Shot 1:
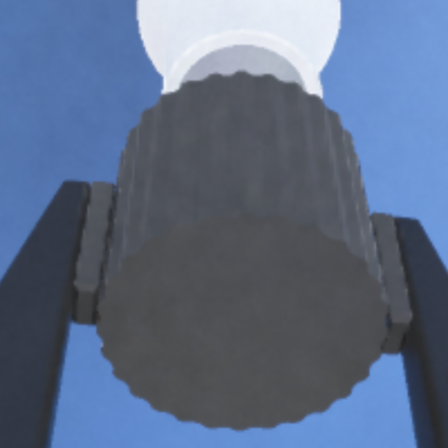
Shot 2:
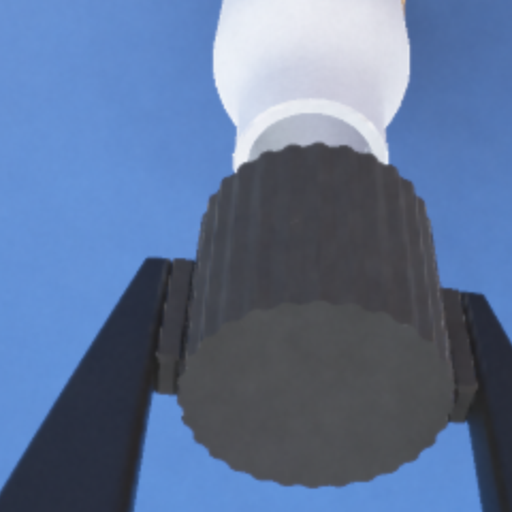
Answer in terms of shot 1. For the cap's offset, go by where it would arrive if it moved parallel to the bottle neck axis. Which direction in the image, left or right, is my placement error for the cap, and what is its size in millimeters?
Left, 0.7 mm
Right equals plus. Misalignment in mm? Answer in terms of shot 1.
-0.7 mm
